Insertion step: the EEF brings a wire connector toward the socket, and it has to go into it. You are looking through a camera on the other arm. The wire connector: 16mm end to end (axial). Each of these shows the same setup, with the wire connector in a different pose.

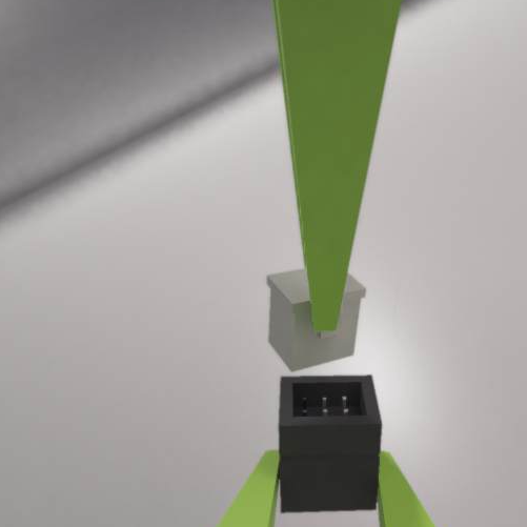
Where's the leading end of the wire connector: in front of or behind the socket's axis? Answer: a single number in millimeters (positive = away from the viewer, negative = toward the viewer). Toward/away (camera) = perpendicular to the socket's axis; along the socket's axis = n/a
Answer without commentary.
4.4
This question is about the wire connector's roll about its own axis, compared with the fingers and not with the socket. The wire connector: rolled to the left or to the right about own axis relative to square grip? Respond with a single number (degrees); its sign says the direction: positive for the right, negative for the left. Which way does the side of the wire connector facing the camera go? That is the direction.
23
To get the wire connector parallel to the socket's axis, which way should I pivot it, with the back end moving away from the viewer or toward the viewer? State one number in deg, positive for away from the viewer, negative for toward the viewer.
4
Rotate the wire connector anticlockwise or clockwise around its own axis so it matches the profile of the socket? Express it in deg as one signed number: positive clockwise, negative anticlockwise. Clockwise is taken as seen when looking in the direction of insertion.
26
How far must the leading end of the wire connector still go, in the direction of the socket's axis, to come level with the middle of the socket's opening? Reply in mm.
9.0 mm

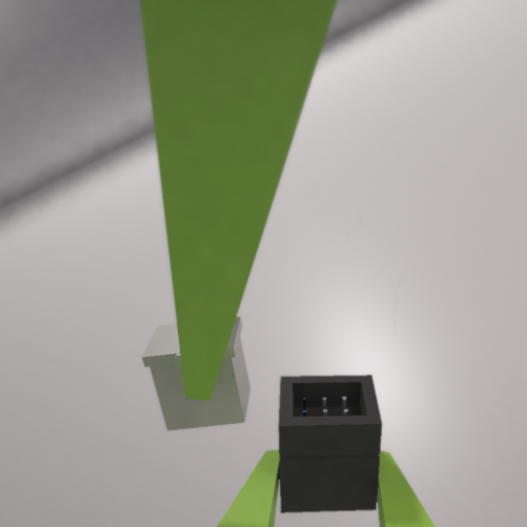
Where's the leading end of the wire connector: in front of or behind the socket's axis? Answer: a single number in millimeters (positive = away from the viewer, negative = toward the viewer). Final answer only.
-6.4
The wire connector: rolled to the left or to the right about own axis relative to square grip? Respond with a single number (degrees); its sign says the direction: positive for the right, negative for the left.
2
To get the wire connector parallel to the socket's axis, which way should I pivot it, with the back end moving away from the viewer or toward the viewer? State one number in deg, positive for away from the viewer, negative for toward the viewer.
-2
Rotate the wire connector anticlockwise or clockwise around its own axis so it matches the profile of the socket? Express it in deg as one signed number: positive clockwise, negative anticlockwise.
-1
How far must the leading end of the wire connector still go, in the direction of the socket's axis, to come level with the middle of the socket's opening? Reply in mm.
3.5 mm

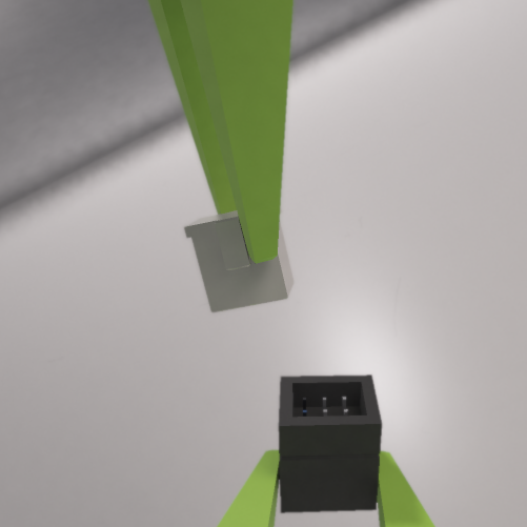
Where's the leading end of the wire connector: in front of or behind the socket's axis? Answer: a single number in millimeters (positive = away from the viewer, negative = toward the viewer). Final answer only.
0.0
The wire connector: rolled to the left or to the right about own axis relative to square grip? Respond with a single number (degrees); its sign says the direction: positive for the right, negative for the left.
-25
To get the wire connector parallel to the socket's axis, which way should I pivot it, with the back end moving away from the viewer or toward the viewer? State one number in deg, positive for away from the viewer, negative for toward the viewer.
-12
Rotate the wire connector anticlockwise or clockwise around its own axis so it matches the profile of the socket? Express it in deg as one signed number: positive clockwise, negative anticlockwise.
-4
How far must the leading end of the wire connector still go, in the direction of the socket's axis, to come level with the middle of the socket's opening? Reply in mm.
23.3 mm

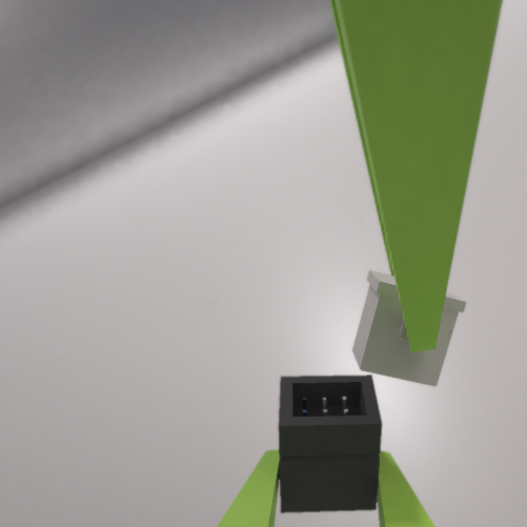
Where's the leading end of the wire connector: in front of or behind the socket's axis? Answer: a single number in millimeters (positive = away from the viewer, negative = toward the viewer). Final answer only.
-7.8
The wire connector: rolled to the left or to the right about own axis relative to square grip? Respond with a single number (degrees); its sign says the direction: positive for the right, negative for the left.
-5
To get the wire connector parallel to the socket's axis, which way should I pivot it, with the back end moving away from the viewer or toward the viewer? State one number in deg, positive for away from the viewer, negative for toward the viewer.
-16
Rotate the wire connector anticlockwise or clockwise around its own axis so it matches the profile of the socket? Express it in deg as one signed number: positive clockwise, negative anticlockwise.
0
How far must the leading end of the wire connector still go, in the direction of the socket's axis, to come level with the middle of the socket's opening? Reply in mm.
13.1 mm

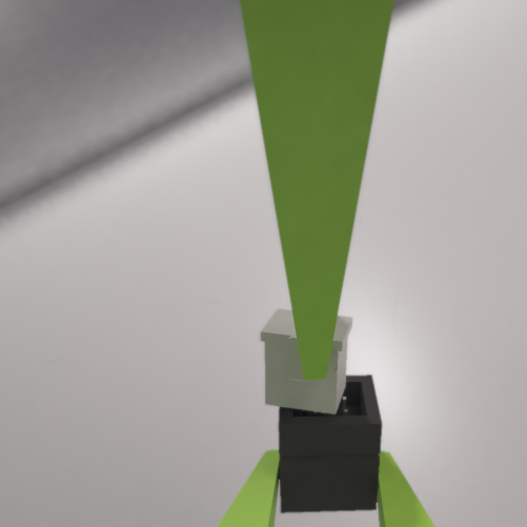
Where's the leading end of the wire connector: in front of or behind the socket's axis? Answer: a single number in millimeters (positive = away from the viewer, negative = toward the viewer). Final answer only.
-0.6
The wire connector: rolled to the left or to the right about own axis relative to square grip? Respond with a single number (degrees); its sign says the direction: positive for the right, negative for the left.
-15
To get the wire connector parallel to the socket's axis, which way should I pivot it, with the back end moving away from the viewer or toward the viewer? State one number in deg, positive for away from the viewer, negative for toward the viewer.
-5
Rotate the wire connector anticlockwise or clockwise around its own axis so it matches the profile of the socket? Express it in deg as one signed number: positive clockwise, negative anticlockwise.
-15
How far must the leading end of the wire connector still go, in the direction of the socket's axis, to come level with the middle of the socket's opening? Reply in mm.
1.0 mm

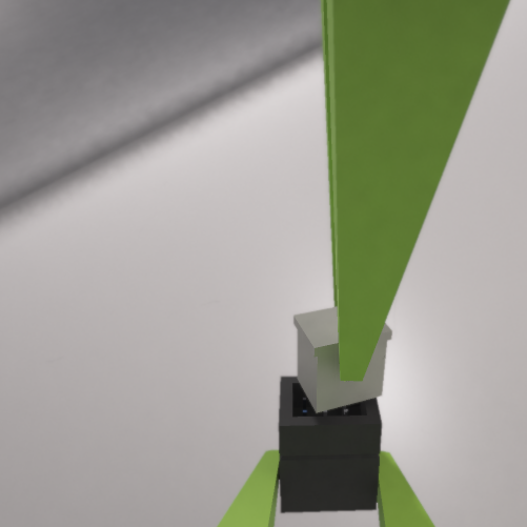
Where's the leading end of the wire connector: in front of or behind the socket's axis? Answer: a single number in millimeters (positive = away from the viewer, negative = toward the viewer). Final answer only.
0.2
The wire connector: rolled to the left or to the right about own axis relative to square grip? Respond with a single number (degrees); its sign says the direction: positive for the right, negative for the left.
19
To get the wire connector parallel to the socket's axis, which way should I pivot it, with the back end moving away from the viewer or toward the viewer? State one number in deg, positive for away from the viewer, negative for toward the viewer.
5
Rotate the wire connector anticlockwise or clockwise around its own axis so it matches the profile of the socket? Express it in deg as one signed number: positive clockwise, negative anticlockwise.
19
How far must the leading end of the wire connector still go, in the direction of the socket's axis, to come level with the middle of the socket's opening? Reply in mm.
2.5 mm

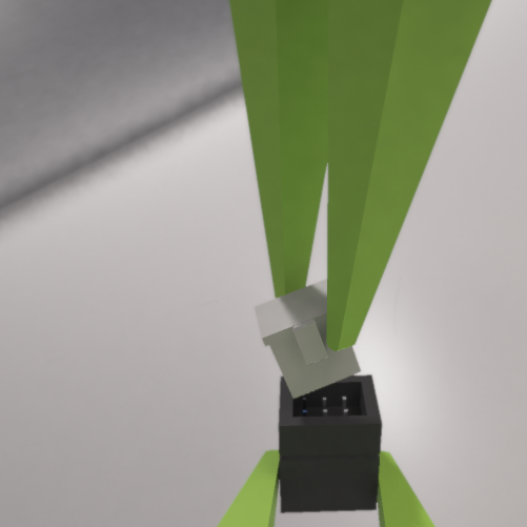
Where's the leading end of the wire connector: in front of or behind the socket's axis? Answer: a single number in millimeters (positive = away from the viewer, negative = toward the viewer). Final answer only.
0.7
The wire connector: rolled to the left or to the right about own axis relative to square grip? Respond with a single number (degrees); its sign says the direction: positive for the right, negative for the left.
-24
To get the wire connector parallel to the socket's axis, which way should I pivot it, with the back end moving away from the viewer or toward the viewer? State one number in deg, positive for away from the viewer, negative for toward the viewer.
7
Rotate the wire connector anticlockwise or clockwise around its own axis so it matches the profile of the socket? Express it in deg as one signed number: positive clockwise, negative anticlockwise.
10
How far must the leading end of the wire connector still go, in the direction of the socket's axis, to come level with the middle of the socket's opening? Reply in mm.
6.6 mm

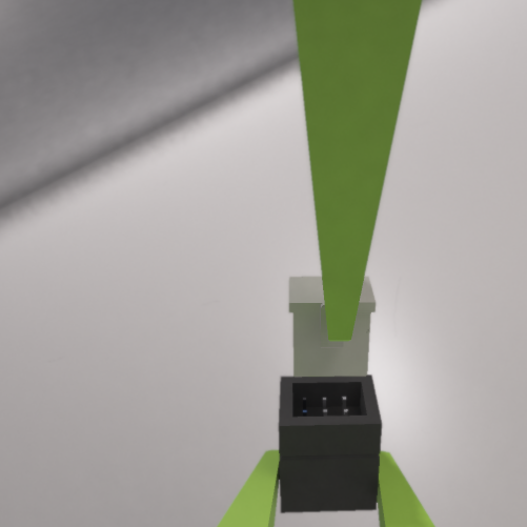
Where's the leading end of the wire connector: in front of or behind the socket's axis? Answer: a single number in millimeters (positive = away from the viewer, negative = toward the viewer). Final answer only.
0.0
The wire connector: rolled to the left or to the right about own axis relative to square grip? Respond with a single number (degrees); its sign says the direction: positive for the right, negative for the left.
0
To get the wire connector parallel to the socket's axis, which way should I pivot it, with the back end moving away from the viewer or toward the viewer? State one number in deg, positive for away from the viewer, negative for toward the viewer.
0
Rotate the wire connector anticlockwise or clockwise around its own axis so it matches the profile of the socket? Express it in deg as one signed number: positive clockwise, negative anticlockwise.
0
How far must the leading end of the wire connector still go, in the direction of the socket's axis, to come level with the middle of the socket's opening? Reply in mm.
9.0 mm
